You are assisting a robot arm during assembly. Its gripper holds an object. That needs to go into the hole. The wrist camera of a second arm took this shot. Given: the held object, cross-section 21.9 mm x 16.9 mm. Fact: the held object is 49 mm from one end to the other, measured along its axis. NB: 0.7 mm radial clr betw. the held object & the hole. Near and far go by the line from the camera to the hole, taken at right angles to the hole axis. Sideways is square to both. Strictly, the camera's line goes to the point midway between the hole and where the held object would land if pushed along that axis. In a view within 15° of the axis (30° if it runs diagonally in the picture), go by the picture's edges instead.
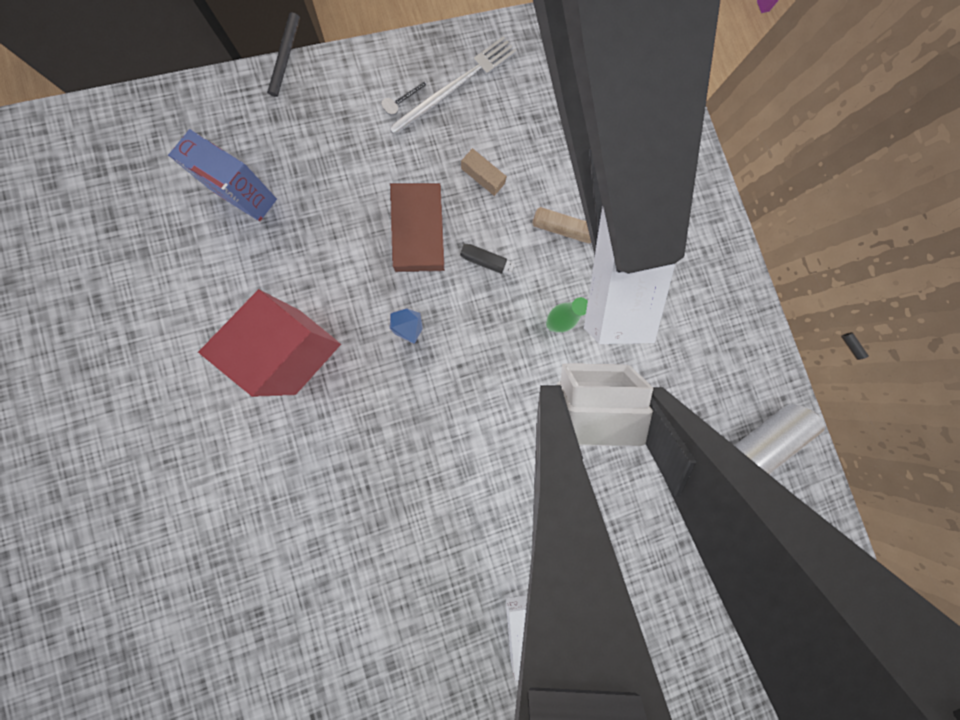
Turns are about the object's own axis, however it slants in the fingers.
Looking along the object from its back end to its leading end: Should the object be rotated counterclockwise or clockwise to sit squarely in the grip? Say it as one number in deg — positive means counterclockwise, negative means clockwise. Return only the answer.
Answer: -10
